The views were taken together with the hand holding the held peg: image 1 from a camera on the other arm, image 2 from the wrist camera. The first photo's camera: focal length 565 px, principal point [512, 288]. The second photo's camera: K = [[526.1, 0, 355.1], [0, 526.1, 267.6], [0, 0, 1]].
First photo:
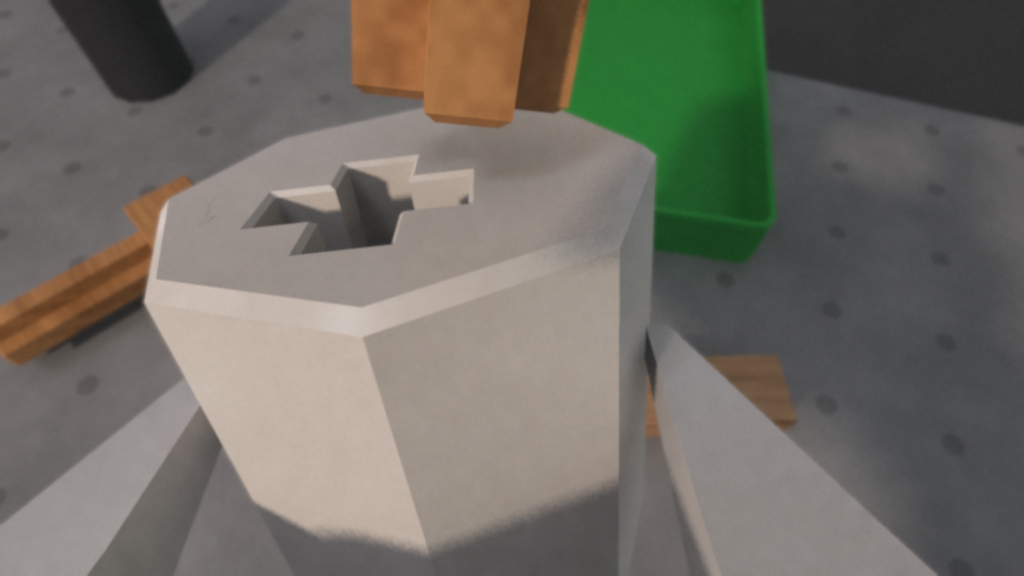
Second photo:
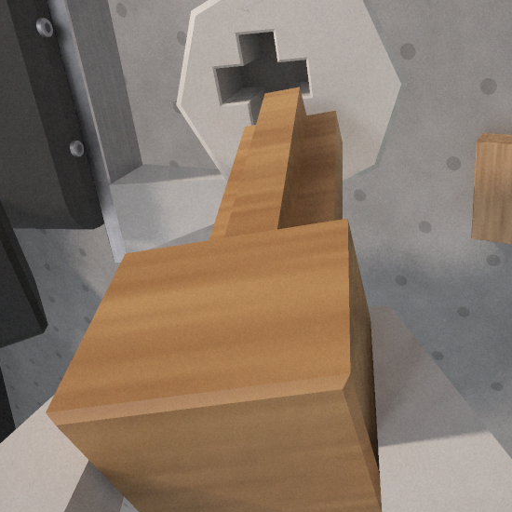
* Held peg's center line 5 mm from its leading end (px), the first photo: [464, 49]
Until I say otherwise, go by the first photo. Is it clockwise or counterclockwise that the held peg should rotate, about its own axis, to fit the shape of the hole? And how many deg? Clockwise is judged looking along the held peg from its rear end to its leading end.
Clockwise, 5°
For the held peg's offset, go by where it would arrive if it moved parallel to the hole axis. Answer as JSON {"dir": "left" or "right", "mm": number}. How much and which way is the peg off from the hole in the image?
{"dir": "right", "mm": 12.8}
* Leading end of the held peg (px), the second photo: [294, 132]
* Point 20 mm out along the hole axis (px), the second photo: [251, 93]
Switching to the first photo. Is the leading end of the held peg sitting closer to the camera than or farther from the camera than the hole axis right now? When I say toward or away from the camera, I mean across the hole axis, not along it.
Farther
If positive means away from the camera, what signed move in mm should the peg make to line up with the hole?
-5.1 mm
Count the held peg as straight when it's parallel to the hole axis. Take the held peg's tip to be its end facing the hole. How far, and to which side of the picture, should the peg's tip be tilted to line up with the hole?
14° to the right
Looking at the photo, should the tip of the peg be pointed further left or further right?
It should be pointed further right.
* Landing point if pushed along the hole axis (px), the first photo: [470, 162]
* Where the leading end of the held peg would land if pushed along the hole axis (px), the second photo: [297, 126]
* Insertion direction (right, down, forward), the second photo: [-0.02, -0.44, 0.90]
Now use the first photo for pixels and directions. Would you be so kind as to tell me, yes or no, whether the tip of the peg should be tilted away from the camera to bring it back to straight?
No
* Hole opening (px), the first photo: [364, 197]
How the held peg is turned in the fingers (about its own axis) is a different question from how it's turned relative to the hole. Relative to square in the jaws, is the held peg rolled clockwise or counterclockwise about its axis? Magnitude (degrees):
Counterclockwise, 6°
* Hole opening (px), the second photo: [263, 82]
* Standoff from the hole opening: 8.0 mm
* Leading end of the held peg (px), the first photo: [460, 95]
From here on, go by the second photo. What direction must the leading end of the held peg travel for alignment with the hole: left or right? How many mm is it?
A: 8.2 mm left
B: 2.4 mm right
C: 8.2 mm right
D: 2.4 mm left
A
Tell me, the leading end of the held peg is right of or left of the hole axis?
Right
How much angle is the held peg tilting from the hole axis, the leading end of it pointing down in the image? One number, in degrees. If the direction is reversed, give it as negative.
-14
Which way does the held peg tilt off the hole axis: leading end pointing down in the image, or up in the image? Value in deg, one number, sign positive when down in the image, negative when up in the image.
-14
